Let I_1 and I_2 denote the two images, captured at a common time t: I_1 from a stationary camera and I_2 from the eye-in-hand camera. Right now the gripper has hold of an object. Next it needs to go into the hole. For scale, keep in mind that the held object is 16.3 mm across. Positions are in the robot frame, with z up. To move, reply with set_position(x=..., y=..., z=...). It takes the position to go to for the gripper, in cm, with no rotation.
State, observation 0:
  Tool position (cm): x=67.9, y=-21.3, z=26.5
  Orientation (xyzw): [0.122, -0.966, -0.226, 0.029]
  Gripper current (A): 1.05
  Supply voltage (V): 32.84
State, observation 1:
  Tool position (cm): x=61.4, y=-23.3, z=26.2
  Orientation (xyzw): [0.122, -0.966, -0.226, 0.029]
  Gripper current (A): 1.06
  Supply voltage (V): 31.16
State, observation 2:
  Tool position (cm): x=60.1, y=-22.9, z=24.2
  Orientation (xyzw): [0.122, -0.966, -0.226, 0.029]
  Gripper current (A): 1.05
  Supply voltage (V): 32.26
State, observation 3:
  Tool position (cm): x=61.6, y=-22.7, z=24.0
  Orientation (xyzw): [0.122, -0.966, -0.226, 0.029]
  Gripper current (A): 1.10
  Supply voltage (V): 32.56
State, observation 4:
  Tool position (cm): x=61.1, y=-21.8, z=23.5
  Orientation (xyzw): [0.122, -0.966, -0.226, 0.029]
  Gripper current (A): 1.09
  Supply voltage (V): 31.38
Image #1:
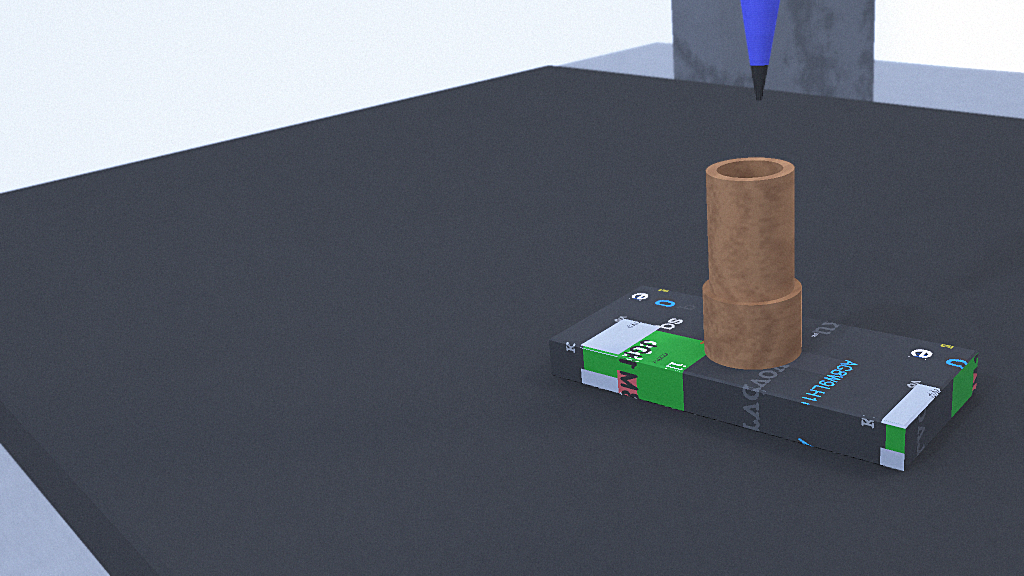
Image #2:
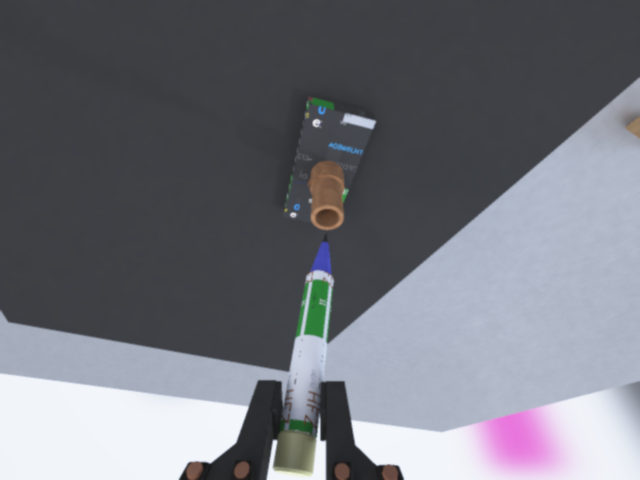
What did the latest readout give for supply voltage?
31.38 V
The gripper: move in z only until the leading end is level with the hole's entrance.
set_position(x=61.1, y=-21.8, z=21.6)
